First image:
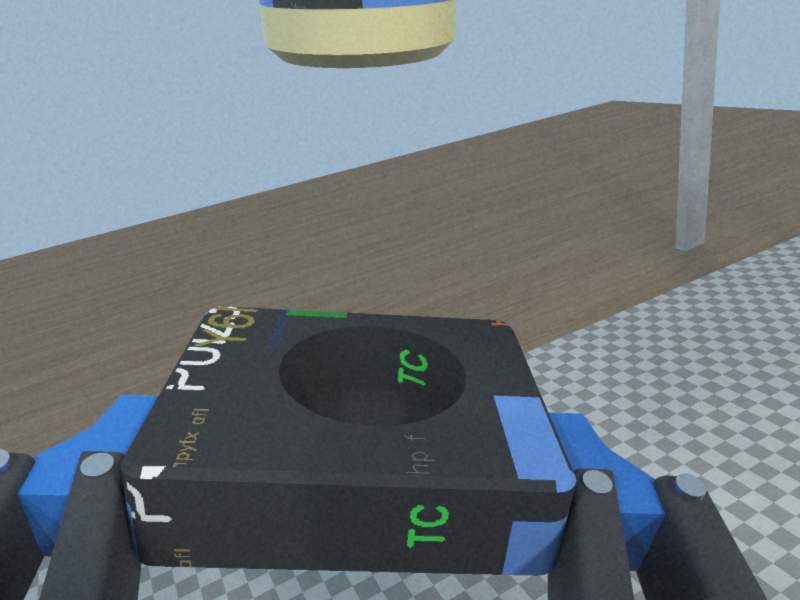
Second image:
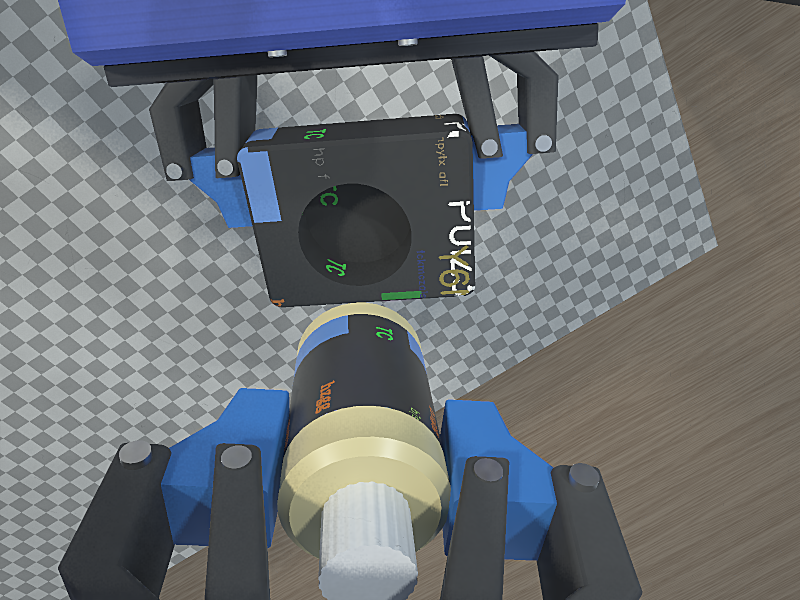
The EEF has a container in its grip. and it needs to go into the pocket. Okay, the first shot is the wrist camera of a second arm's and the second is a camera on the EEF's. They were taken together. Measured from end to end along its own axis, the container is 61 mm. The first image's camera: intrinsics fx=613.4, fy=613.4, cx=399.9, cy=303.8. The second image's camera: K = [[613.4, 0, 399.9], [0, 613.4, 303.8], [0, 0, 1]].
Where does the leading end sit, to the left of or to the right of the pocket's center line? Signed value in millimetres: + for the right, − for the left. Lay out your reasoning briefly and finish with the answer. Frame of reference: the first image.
Leading end at (361, 53), pocket at (373, 369)
Gap along the axis ≈ 52.7 mm
Pushed straight in, it lands at (348, 358)
Its miss has a component of 25.6 px to the left
Scale that way ≈ 5.45 px/mm
Offset = 25.6 / 5.45 = 4.7 mm
So: -4.7

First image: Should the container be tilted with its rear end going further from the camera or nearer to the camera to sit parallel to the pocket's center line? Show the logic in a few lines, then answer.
If it were straight, the container would be seen about 87° from end-on
It's seen about 81° from end-on
Its rear end leans 87 - 81 = 6° nearer to the camera, so its leading end points further from the camera
So: further

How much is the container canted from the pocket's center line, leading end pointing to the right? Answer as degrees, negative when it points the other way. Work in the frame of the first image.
6

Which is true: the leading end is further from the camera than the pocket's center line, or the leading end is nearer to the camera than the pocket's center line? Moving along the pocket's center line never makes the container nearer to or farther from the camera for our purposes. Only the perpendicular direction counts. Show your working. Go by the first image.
The first image: leading end at (361, 53), pocket at (373, 369)
The second image: leading end at (359, 353), pocket at (355, 237)
Let g be the gap along the axis, d the offset away from the first image's camera, and s the offset to the right in the first image
s ≈ -4.7 mm
In the first image it looks 46.7 mm out along the axis: 0.85 g + 0.52 d + 0.01 s = 46.7
In the second image it looks 25.7 mm out along the axis: 0.45 g + 0.86 d + 0.24 s = 25.7
Solving: g = 52.8 mm, d = 3.6 mm
So: further
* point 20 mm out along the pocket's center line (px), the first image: (380, 267)
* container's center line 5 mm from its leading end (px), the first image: (359, 16)
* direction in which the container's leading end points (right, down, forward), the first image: [0.03, 0.86, 0.51]
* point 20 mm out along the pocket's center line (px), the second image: (349, 270)
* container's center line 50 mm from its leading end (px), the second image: (366, 522)
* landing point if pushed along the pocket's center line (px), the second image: (371, 246)
